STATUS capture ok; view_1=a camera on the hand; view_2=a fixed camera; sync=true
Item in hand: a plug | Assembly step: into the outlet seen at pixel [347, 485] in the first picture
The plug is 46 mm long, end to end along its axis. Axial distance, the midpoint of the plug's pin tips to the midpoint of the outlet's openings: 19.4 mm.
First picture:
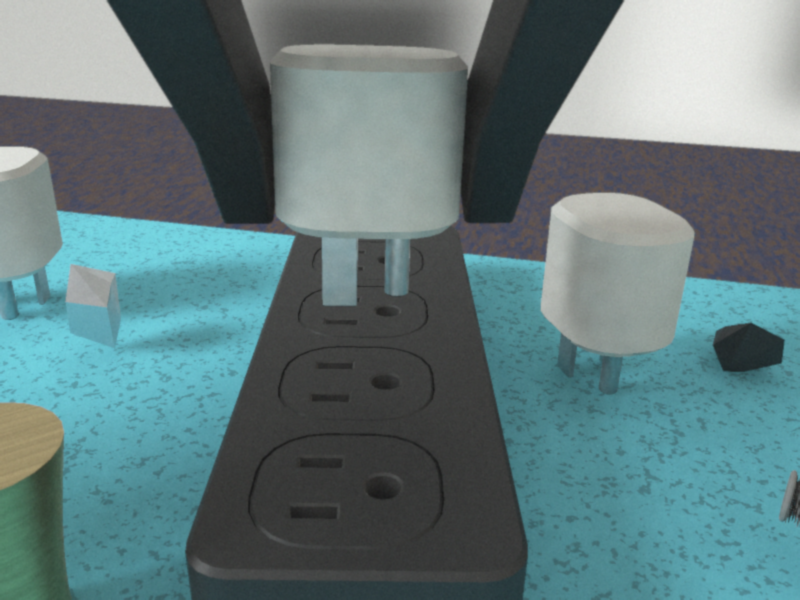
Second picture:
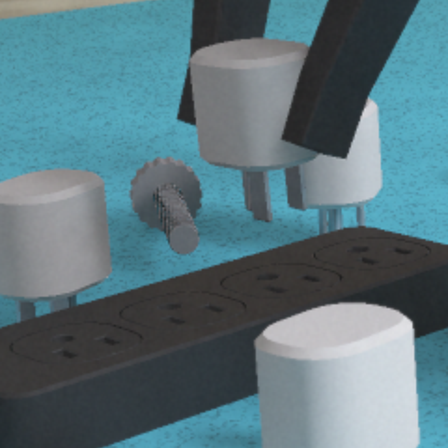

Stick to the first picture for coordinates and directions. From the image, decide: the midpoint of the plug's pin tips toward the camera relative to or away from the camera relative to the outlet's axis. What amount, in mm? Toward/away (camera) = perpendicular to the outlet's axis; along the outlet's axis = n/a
away, 34.7 mm
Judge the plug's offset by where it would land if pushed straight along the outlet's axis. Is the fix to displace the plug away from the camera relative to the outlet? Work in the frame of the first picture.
No
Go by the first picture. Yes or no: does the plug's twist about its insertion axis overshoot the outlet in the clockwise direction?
No
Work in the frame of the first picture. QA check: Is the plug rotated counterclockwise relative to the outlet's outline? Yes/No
Yes
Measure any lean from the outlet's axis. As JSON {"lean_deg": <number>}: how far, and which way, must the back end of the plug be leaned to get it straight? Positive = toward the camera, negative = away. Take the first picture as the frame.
{"lean_deg": 1.8}
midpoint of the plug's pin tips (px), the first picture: (366, 293)
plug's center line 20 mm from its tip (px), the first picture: (367, 194)
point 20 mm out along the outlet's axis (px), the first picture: (346, 382)
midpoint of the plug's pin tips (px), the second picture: (268, 212)
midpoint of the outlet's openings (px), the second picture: (371, 252)
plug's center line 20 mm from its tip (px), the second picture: (260, 141)
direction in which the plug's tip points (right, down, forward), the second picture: [0.08, 0.97, 0.23]
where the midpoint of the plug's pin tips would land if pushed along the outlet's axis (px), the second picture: (273, 280)
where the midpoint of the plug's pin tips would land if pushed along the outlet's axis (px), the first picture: (366, 377)
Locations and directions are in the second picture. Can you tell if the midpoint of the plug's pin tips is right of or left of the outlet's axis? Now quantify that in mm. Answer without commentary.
left, 28.0 mm
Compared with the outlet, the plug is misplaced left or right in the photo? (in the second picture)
Left
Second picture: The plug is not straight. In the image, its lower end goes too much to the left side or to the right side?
right
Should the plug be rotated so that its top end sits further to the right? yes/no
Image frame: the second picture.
yes
